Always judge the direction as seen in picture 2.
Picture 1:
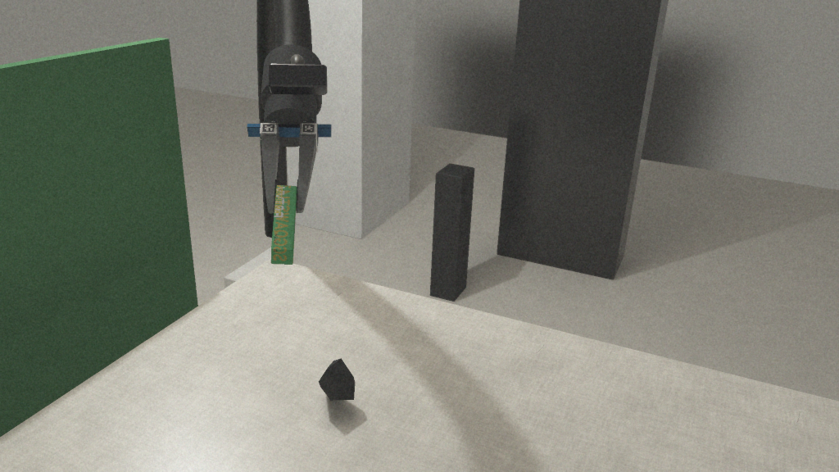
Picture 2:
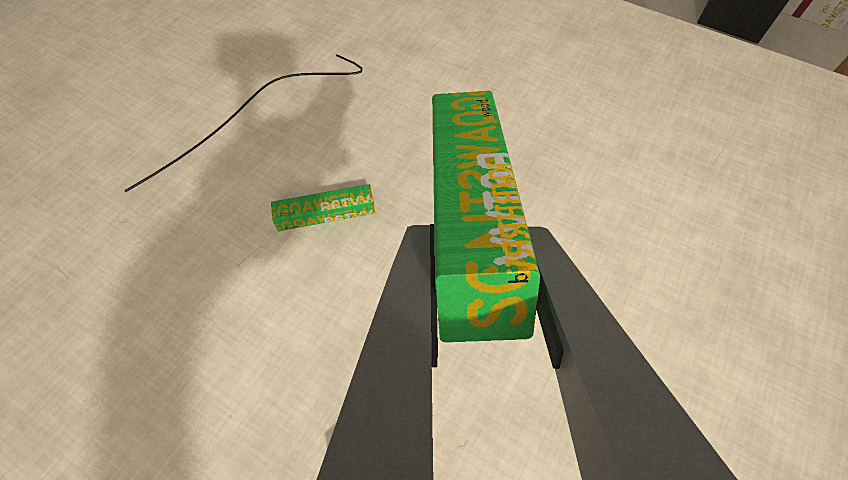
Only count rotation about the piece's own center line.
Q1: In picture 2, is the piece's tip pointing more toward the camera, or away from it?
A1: away

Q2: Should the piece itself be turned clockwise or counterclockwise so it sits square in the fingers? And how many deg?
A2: clockwise, 5°
